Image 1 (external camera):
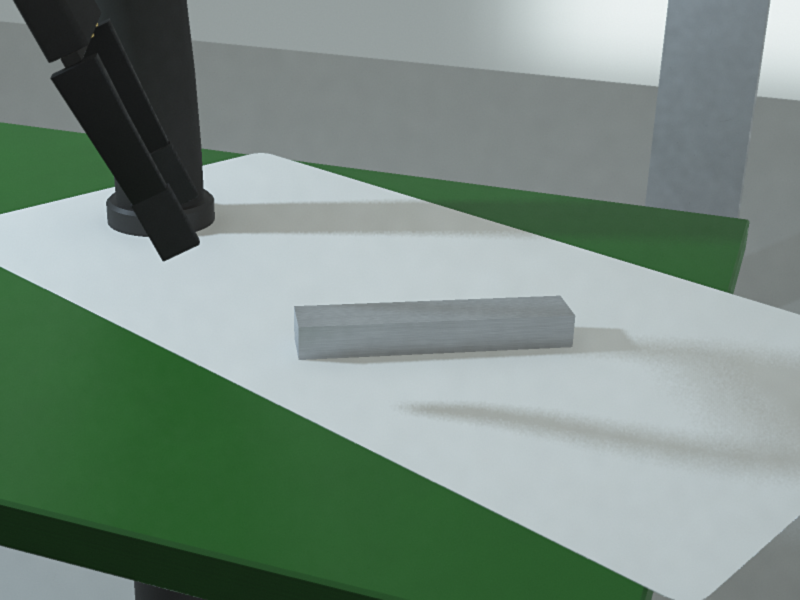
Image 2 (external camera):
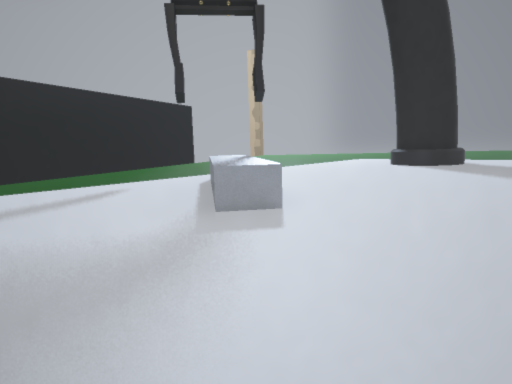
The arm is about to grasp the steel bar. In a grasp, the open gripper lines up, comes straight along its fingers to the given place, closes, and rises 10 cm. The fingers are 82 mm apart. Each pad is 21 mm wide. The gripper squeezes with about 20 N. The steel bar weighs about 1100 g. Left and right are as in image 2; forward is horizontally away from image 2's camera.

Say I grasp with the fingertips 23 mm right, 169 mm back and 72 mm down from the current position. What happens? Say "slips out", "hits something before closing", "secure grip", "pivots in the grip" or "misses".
secure grip
